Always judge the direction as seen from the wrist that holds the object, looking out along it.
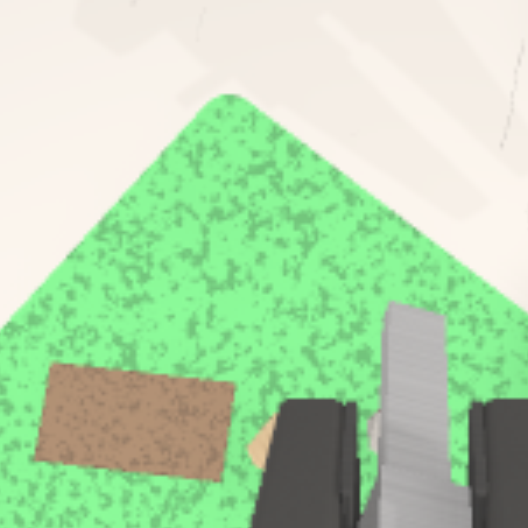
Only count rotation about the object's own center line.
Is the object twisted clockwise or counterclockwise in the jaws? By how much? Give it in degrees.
clockwise, 17.9°
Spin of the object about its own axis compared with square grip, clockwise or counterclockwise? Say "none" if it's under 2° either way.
clockwise
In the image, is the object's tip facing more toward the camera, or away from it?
away
